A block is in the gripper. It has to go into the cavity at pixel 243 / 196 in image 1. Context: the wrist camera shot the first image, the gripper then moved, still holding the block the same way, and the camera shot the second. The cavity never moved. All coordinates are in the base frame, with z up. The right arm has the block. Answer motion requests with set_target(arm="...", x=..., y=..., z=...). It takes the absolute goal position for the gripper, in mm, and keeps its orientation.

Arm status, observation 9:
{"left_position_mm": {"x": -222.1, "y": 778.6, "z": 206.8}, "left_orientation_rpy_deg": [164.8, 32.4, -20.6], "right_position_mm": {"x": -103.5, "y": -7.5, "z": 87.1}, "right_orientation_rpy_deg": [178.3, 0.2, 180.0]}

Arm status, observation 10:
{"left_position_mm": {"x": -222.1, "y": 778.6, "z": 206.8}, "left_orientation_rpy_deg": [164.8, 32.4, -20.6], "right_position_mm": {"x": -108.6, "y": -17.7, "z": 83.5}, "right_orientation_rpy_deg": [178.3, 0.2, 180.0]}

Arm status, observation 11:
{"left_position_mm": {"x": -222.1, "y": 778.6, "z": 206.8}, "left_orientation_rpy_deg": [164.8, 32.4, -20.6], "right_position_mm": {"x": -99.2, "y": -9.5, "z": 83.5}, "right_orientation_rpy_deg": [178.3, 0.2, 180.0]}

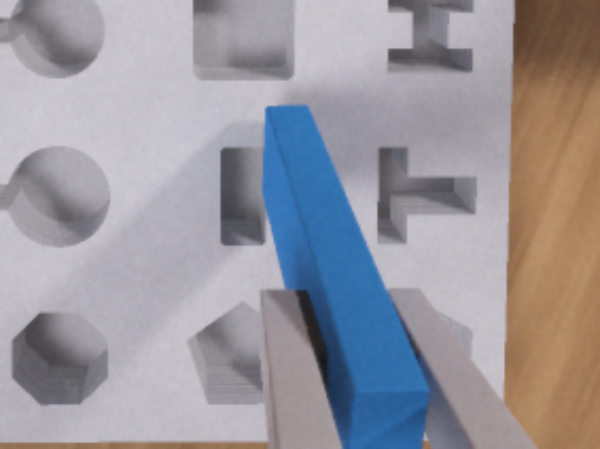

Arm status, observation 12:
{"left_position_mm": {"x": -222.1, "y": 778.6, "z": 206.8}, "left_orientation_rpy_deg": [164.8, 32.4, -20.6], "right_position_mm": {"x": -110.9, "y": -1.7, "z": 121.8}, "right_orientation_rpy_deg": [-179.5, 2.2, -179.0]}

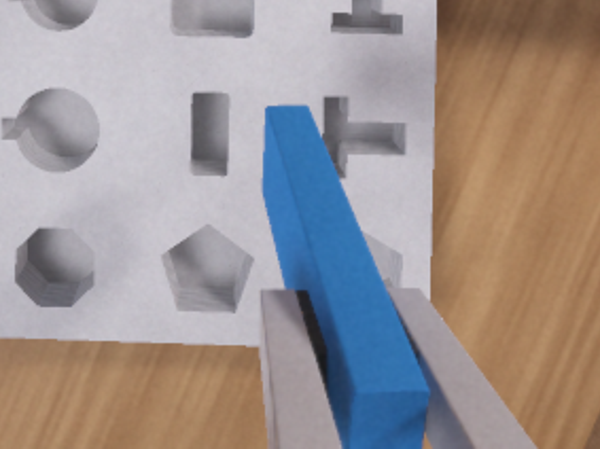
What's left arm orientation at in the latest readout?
[164.8, 32.4, -20.6]
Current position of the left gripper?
{"x": -222.1, "y": 778.6, "z": 206.8}
